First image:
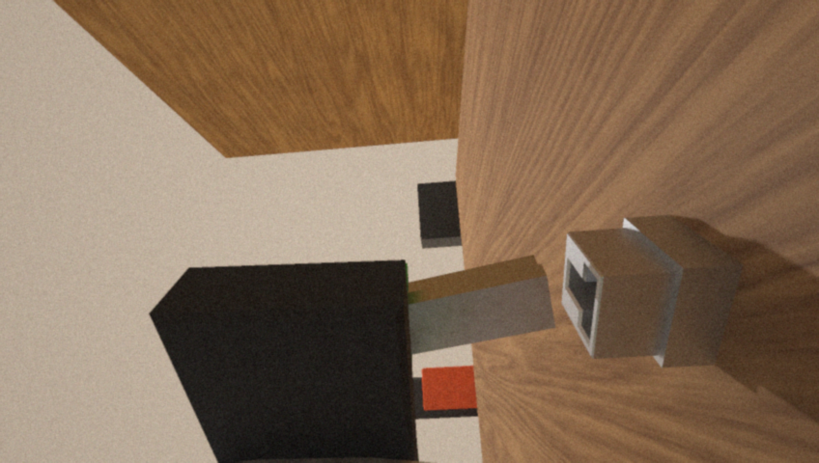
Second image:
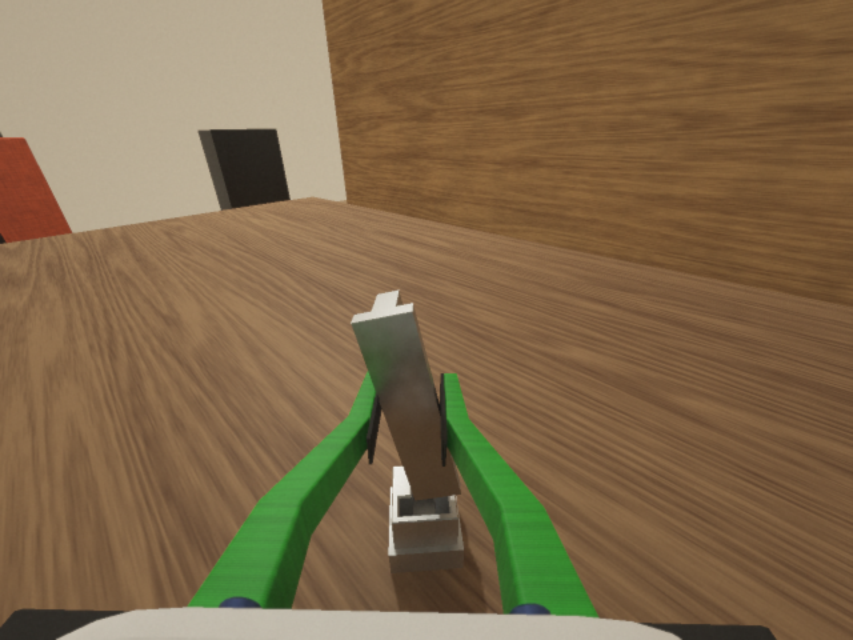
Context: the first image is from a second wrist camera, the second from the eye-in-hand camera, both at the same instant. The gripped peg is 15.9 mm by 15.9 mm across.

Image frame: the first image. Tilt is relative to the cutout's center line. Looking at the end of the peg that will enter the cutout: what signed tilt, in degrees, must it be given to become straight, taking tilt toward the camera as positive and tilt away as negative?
-8°
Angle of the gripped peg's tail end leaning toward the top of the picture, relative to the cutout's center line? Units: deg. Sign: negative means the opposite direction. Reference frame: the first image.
-8
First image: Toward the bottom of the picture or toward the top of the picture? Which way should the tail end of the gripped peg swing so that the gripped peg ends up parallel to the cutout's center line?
Up
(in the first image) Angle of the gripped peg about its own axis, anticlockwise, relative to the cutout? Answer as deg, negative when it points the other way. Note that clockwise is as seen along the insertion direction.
-4
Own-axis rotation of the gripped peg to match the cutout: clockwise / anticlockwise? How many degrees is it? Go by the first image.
4 degrees anticlockwise
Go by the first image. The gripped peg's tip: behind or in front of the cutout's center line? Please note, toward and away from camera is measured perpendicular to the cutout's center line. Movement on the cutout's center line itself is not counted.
In front
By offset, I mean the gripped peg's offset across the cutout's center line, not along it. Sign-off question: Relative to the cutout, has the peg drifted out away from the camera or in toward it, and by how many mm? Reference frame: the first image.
In toward the camera, 5 mm
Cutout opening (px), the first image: [578, 292]
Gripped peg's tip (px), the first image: [542, 282]
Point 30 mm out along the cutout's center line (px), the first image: [462, 299]
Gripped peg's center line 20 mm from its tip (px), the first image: [464, 298]
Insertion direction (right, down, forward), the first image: [1.00, -0.07, -0.06]
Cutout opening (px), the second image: [423, 490]
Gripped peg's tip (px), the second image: [437, 477]
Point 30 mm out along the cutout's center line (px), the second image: [421, 432]
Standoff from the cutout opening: 10 mm
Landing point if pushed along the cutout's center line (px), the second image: [437, 495]
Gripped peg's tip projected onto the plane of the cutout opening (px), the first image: [583, 279]
